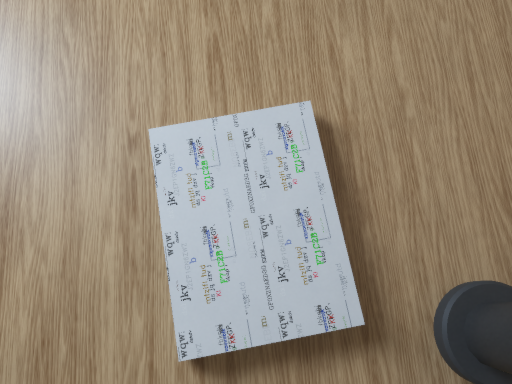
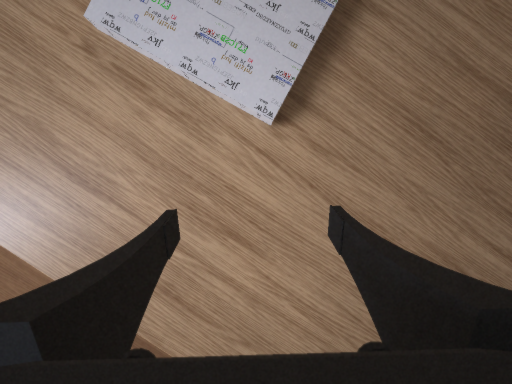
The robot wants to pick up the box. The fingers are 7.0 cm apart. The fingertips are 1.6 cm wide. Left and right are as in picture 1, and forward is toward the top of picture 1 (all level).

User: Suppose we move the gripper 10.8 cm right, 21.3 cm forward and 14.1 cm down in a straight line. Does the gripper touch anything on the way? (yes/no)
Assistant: no
